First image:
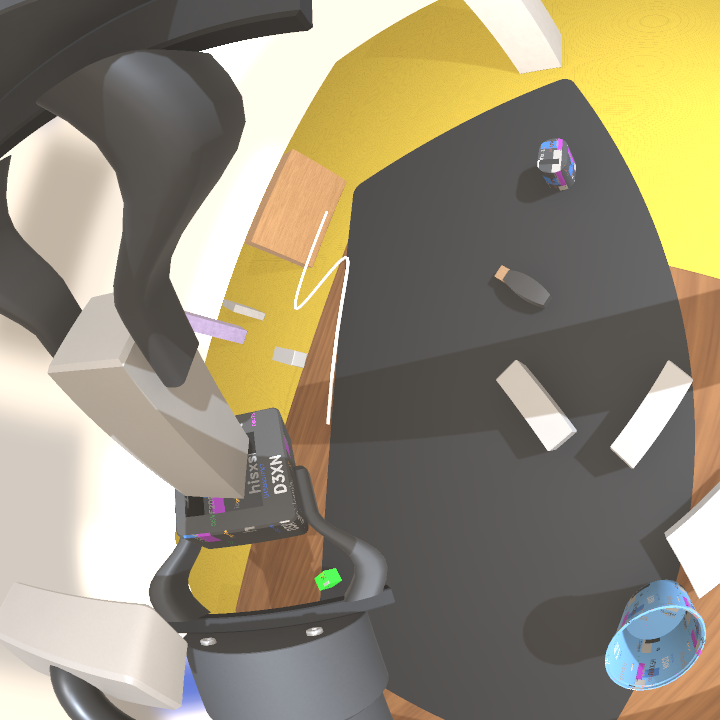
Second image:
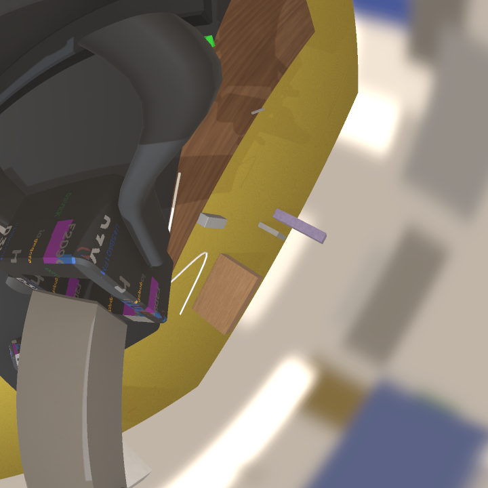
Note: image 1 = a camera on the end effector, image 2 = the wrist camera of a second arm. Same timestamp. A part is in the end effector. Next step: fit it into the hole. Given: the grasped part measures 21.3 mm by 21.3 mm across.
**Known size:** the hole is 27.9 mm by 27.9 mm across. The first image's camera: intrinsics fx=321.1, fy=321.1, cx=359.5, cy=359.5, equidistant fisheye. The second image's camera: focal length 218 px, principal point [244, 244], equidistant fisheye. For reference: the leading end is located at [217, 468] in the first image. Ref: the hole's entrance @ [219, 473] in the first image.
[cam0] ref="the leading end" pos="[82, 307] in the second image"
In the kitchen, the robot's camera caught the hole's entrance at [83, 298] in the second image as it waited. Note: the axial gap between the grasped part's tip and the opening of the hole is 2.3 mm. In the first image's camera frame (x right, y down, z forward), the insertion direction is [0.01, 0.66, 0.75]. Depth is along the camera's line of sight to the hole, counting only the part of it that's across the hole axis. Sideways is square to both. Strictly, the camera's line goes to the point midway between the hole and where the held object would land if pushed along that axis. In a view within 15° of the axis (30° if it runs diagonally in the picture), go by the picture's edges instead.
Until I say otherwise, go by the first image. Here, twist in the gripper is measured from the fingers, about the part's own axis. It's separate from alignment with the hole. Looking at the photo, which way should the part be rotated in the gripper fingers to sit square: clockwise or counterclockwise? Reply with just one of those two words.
clockwise
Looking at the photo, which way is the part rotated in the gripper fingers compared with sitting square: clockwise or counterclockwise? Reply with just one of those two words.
counterclockwise
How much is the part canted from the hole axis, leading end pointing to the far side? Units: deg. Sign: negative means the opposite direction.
0
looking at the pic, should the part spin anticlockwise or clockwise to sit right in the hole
anticlockwise
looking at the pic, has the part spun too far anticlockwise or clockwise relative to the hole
clockwise
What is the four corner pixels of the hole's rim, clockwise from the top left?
[184, 444], [253, 431], [263, 505], [185, 517]
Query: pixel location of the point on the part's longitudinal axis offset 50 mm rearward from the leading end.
[138, 376]
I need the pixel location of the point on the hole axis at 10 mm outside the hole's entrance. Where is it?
[207, 461]
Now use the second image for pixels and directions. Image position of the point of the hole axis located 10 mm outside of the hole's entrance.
[76, 334]
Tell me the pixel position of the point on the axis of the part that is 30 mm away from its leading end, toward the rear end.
[71, 414]
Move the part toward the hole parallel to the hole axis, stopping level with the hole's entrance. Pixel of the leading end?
[84, 299]
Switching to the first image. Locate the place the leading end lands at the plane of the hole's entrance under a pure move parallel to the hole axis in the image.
[220, 471]
